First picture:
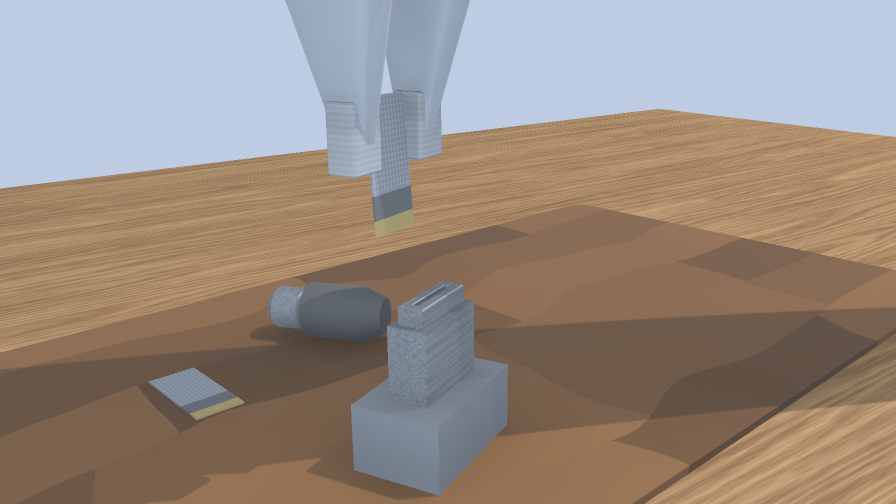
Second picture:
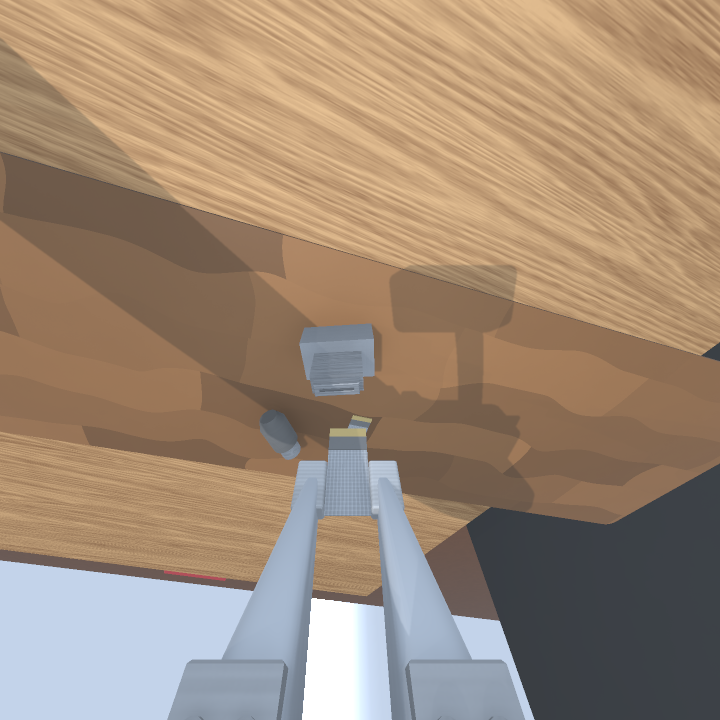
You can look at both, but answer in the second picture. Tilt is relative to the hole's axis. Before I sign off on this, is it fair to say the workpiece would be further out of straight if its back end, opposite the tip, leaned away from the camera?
Yes
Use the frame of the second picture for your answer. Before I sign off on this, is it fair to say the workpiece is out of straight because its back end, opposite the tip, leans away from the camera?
Yes
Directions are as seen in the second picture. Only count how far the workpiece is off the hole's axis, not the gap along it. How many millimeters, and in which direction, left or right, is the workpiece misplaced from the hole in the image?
5.6 mm, right
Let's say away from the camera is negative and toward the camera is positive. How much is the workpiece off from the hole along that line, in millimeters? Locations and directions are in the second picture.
-6.7 mm
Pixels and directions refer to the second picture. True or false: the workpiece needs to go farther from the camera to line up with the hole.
False
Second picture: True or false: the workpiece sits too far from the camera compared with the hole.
True
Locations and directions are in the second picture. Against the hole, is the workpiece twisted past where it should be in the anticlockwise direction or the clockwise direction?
clockwise
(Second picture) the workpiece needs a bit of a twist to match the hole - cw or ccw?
ccw
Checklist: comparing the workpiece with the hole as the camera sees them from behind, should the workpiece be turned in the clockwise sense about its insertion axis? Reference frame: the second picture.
No
